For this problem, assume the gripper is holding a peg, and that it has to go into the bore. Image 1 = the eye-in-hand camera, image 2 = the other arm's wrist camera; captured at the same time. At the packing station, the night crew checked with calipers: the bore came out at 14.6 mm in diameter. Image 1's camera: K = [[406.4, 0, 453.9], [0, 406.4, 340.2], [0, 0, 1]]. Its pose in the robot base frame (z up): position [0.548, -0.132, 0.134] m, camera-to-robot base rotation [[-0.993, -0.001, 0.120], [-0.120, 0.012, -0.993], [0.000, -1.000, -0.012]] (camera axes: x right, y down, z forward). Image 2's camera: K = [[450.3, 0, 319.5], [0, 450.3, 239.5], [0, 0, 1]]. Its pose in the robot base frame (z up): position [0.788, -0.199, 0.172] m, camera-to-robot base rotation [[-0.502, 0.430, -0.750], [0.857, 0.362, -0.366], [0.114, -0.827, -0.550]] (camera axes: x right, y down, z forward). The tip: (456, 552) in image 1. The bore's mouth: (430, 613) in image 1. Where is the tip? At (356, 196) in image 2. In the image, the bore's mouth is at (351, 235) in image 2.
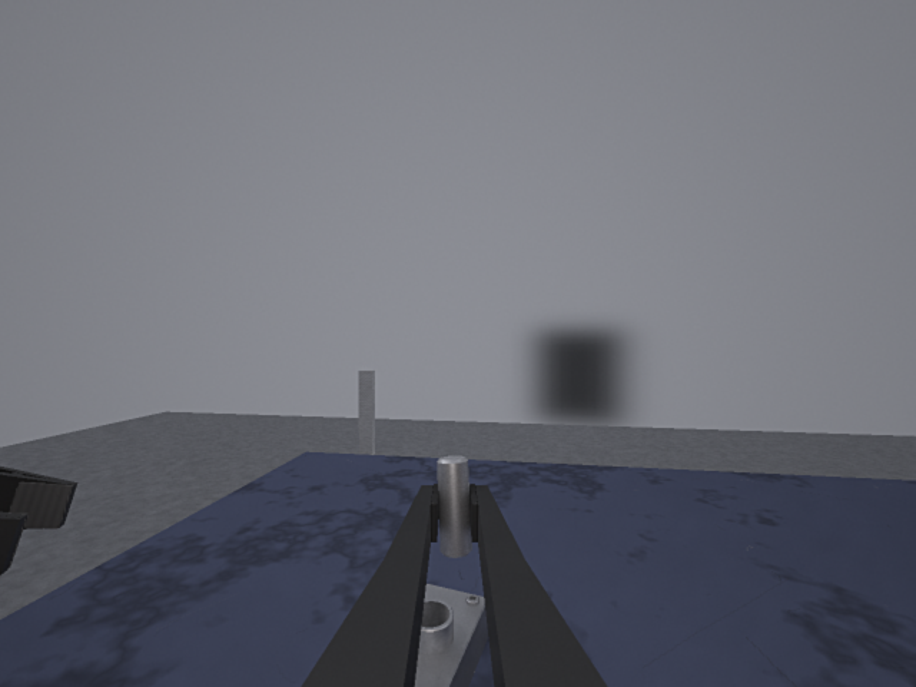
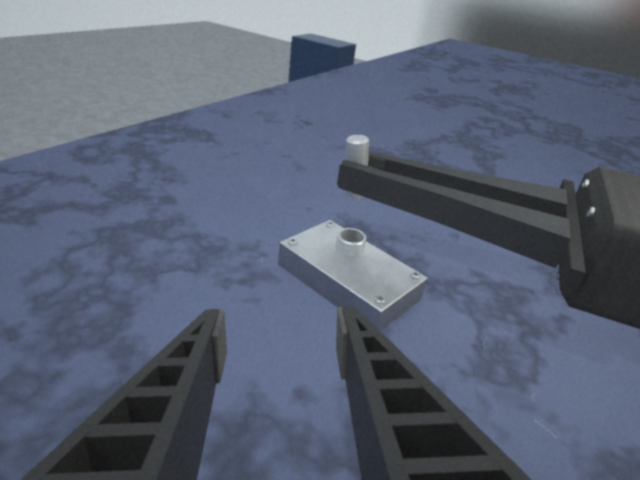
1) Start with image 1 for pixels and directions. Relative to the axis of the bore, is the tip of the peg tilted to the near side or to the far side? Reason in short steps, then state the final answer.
If it were straight, the peg would be seen about 62° from end-on
It's seen about 70° from end-on
Its upper end leans 70 - 62 = 8° to the far side, so its tip points to the near side
So: near side

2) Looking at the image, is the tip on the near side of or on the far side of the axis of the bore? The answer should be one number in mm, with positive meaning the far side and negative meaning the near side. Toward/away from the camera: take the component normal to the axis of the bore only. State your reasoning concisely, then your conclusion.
Image 1: tip at (456, 552), bore at (430, 613)
Image 2: tip at (356, 196), bore at (351, 235)
Let g be the gap along the axis, d the offset away from image 1's camera, and s the offset to the right in image 1
s ≈ 9.8 mm
In image 1 it looks 19.5 mm out along the axis: 0.82 g + 0.57 d - 0.02 s = 19.5
In image 2 it looks -1.6 mm across the axis (right is positive): -0.97 d + 0.22 s = -1.6
Solving: g = 21.3 mm, d = 3.9 mm
So: 3.9

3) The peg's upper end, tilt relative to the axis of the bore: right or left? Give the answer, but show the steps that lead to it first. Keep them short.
Tip at (456, 552)
30 mm back along its center line: (452, 473)
If it were straight, that would be at (456, 475)
The difference has a component of 3.1 px left
At about 2.54 px/mm, that's 3.1 / 2.54 = 1.2 mm
Its upper end leans asin(1.2 / 30) = 2° that way, so its tip points right
So: left
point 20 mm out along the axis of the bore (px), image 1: (430, 561)
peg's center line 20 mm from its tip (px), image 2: (357, 164)
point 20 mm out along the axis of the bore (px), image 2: (357, 206)
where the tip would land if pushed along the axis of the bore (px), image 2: (351, 226)
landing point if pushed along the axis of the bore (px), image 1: (456, 606)

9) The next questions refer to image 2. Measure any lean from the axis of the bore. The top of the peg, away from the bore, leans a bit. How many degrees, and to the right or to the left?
8° to the left

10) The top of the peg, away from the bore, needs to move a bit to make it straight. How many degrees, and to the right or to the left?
8° to the right
